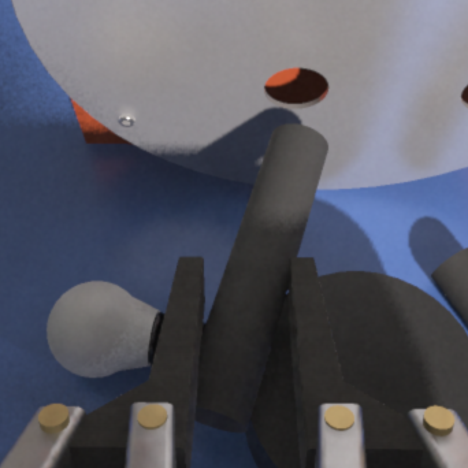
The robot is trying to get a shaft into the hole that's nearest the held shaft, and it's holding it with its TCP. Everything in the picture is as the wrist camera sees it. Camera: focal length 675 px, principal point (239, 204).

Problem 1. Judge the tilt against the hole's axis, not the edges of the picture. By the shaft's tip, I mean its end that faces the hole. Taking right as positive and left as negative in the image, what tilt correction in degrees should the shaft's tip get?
-16°
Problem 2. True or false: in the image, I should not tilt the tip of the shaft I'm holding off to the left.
False
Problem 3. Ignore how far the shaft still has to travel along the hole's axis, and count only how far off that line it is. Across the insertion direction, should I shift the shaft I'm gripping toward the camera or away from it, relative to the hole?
I should shift it toward the camera.
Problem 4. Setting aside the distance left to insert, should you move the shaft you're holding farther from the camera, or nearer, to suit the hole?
Nearer
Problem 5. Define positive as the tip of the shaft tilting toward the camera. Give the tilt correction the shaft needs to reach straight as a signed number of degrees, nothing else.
3
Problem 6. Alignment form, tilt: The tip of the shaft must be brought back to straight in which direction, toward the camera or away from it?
The tip must be brought back 3° toward the camera.
